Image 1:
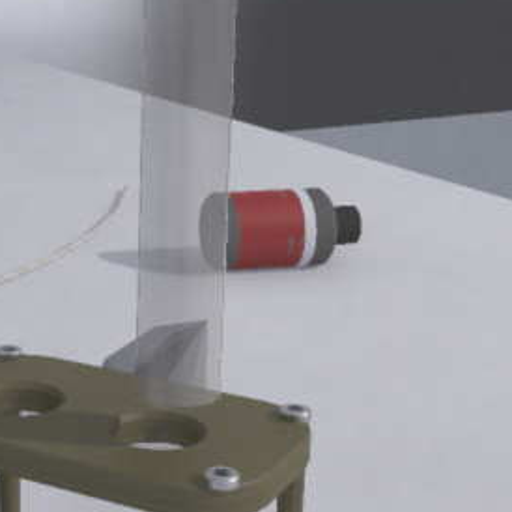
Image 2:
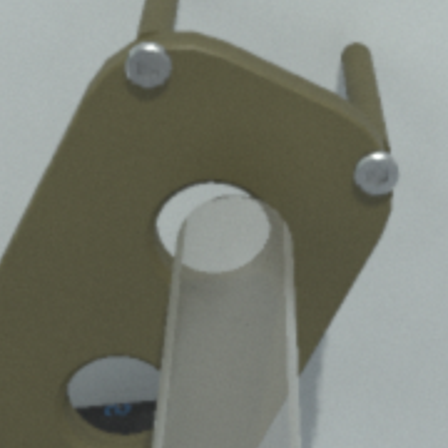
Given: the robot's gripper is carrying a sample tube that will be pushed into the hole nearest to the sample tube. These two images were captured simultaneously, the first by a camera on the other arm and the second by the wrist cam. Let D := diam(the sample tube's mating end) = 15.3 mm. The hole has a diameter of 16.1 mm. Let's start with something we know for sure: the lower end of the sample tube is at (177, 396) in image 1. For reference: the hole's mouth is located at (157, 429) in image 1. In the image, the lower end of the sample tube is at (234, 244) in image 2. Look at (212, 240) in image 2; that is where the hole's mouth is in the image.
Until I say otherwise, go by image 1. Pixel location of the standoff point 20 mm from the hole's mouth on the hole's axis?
(160, 327)
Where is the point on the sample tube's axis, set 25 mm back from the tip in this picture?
(181, 263)
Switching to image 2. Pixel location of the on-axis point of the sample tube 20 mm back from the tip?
(231, 320)
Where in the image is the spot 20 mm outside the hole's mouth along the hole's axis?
(207, 312)
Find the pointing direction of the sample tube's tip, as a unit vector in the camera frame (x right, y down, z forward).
[0.00, -0.31, 0.95]
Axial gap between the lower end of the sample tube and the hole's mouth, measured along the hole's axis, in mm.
8.0 mm
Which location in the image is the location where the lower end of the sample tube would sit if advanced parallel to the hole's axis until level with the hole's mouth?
(235, 218)
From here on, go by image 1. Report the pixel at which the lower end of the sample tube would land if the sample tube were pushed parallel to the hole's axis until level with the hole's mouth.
(176, 436)
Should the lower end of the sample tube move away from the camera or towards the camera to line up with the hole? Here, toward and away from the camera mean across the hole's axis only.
away
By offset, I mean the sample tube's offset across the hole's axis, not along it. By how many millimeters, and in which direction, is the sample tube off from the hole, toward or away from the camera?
3.0 mm toward the camera
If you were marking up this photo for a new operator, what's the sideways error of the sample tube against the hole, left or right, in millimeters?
Right, 3.5 mm
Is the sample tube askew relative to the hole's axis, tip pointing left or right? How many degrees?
0°
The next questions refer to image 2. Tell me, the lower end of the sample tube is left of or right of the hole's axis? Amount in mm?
2.9 mm right
